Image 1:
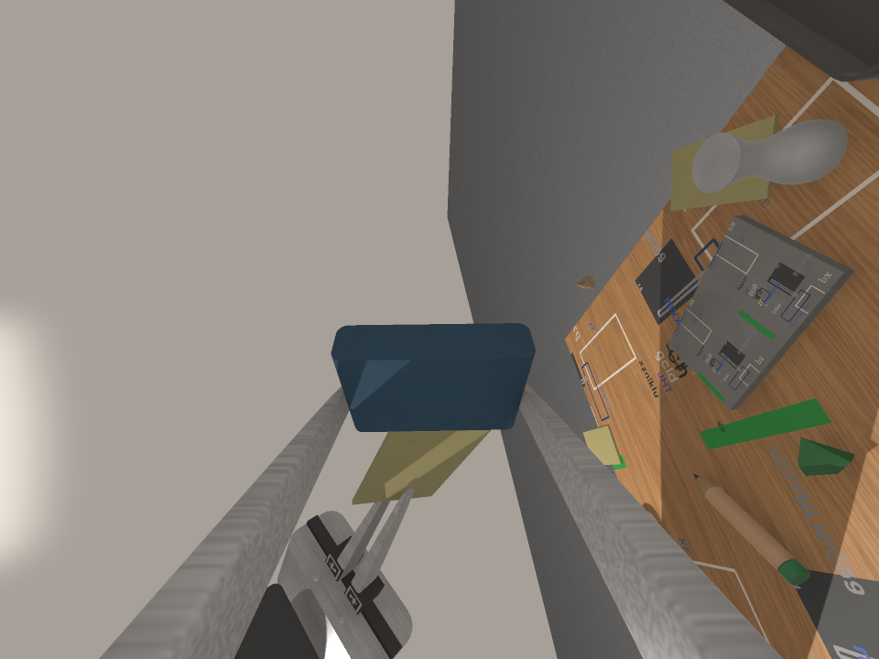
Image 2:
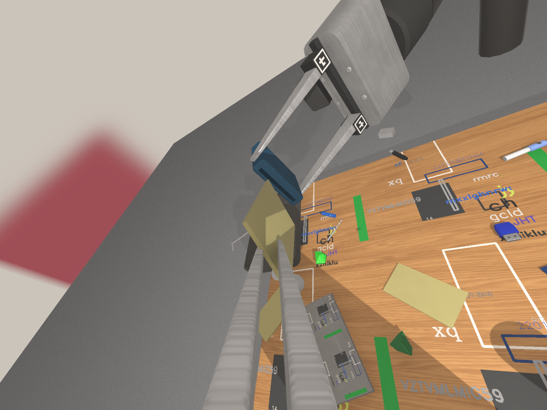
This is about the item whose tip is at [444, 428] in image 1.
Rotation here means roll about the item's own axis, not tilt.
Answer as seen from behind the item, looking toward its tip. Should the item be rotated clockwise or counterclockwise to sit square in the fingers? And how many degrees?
Clockwise, 30°

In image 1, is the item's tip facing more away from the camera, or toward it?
Toward
